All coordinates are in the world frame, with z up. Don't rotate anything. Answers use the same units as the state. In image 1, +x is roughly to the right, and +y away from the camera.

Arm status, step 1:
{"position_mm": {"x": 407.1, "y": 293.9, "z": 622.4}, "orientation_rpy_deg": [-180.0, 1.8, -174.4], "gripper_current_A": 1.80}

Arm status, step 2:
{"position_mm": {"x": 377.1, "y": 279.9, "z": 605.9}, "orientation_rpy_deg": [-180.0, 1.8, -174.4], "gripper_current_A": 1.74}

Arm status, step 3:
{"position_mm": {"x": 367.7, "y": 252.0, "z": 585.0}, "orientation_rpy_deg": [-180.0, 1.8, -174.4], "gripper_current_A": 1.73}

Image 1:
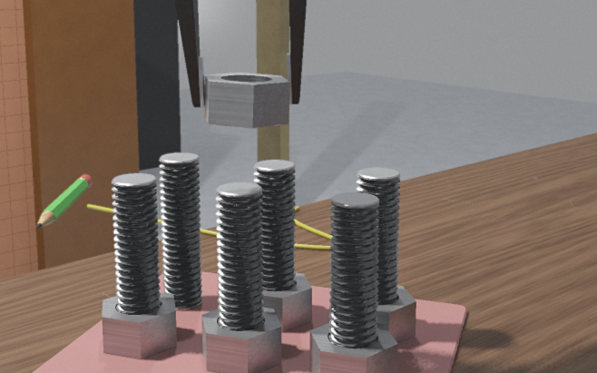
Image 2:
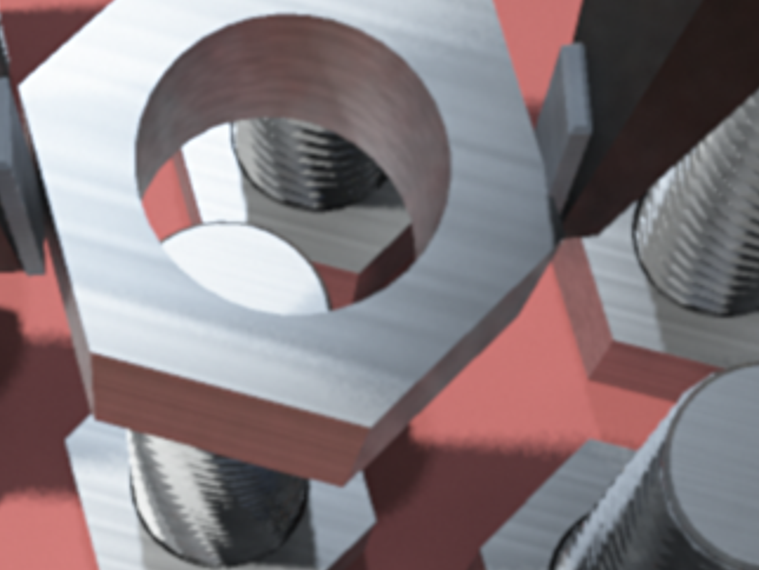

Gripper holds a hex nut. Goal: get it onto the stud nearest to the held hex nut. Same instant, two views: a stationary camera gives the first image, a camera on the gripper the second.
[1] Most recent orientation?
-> [-180.0, 1.8, -174.4]

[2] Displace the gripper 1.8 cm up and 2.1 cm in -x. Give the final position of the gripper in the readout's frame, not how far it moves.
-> {"x": 346.7, "y": 252.0, "z": 603.0}
